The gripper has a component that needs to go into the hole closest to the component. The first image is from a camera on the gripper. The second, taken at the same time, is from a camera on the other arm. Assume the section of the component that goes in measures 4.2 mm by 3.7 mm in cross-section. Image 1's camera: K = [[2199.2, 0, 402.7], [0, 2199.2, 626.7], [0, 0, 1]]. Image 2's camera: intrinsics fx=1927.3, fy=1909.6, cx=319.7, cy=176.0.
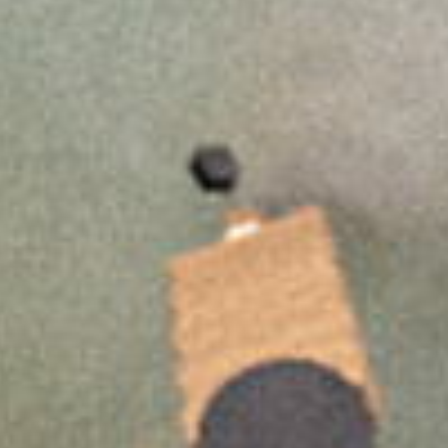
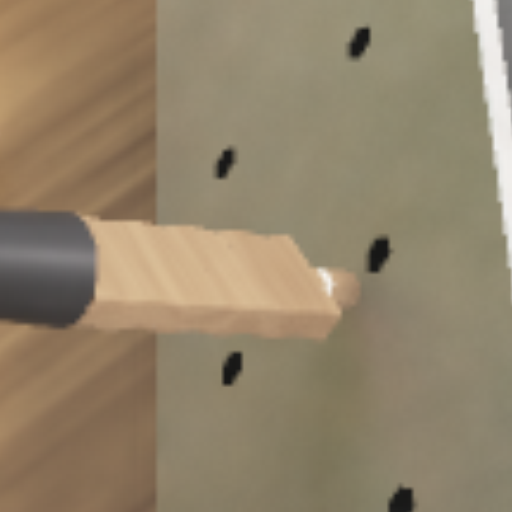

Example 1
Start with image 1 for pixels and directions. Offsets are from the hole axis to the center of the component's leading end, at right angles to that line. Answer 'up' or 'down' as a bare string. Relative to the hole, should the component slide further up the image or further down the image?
up

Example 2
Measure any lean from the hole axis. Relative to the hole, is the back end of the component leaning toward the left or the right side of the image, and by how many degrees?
Toward the right side, 17 degrees

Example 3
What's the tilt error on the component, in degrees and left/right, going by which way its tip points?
17° left

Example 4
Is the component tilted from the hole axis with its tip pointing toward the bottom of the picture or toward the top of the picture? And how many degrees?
2° down

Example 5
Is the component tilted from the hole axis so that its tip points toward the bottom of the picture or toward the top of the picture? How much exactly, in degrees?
2° down

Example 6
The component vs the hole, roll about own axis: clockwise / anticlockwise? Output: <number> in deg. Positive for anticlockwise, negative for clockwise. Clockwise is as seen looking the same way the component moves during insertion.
+18

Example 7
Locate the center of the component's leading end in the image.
(245, 229)

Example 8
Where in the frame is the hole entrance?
(214, 169)

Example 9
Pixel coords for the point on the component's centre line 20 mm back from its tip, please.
(264, 328)

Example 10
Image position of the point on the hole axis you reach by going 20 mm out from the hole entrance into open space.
(144, 269)

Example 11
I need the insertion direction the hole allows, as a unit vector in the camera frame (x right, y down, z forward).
[0.18, -0.53, 0.83]

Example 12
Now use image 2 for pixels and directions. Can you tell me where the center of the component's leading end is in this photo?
(348, 290)

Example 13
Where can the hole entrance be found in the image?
(378, 254)

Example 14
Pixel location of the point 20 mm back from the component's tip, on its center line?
(207, 280)

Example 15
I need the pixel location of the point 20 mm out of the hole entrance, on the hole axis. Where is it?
(226, 194)

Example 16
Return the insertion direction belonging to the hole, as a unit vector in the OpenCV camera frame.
[0.80, 0.33, 0.50]

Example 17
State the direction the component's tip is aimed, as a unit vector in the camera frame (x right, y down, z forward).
[0.73, 0.09, 0.68]

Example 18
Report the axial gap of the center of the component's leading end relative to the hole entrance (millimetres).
0.7

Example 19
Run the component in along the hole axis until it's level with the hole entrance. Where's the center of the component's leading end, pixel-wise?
(353, 292)

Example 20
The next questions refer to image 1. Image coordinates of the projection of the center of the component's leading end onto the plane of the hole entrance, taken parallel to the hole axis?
(247, 226)

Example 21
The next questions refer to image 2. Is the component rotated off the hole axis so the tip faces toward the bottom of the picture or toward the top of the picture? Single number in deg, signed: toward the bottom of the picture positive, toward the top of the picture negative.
-12

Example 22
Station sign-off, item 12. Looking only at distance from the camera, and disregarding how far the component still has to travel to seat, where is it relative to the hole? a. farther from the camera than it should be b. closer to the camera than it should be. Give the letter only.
a
